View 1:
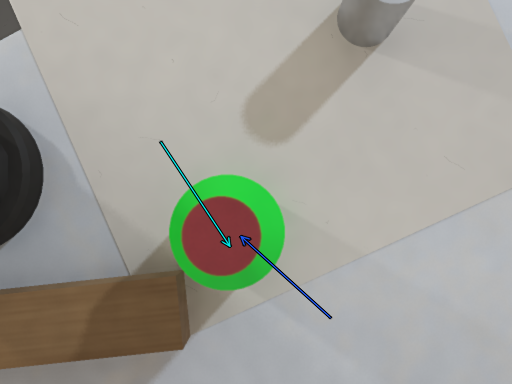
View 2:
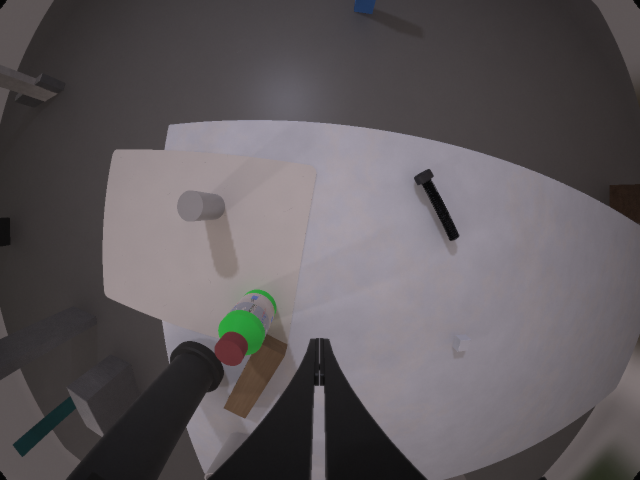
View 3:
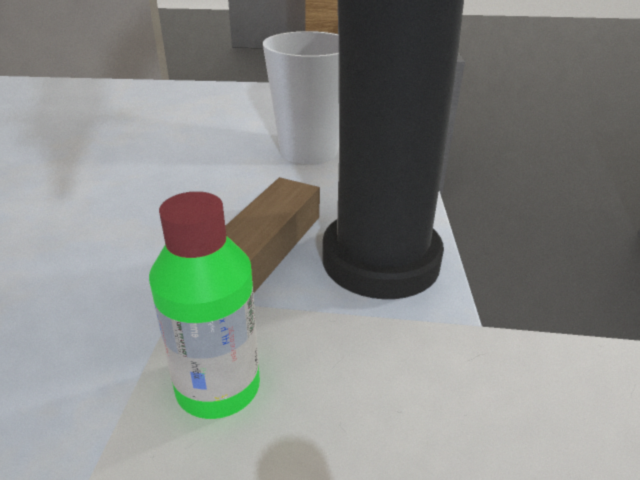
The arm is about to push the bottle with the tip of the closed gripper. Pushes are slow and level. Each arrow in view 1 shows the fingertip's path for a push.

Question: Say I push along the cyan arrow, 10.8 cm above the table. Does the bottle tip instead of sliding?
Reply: Yes.
